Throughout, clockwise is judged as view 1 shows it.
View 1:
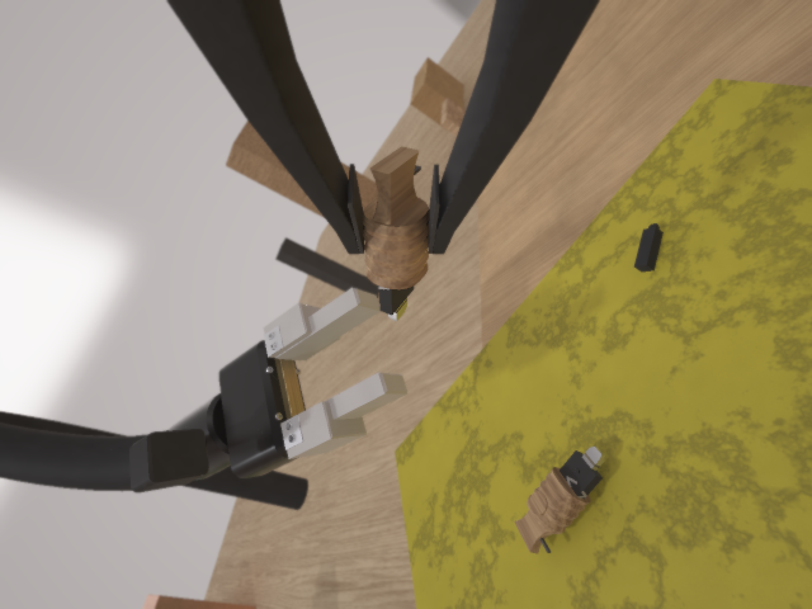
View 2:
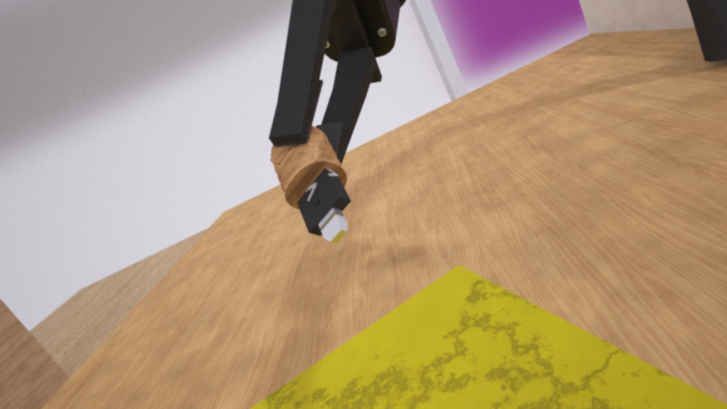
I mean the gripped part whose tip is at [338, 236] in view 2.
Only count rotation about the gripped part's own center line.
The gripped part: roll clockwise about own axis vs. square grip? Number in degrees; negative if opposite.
29
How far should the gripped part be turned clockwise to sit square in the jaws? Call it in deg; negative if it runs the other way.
-29
